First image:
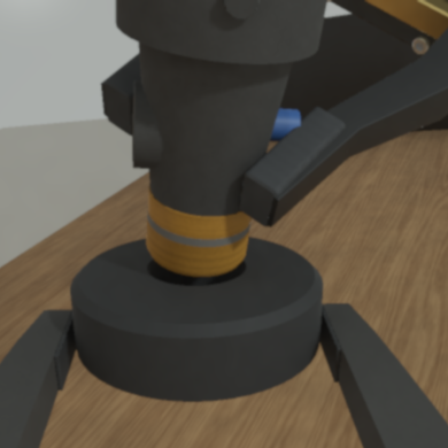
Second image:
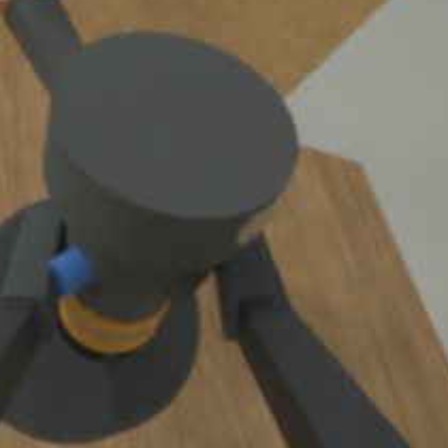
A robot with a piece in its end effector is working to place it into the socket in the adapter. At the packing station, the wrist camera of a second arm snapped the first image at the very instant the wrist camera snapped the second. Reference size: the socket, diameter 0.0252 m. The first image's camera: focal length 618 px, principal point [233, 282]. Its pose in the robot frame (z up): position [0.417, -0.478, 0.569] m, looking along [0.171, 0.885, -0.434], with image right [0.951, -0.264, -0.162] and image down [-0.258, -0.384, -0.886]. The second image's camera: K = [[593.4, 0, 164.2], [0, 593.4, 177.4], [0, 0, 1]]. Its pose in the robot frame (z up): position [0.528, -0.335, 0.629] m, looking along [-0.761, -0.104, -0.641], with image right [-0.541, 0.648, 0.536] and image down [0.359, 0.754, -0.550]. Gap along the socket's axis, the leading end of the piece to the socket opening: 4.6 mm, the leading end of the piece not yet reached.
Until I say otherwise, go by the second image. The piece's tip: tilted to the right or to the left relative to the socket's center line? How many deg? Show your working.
Tip at [110, 305]
50 mm back along its center line: [155, 180]
If it were straight, that would be at [211, 218]
The difference has a component of 53.1 px to the left
At about 5.05 px/mm, that's 53.1 / 5.05 = 10.5 mm
Its tail end leans asin(10.5 / 50) = 12° that way, so its tip points to the right
Answer: 12° right

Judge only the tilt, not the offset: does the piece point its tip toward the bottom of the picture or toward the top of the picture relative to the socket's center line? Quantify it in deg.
7° down
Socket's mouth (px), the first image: [196, 266]
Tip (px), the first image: [196, 248]
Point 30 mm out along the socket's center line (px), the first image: [194, 147]
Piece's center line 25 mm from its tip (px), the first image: [205, 156]
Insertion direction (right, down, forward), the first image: [0.00, 0.92, 0.40]
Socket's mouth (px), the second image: [102, 311]
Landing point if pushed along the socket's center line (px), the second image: [103, 311]
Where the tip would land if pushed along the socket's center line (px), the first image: [196, 265]
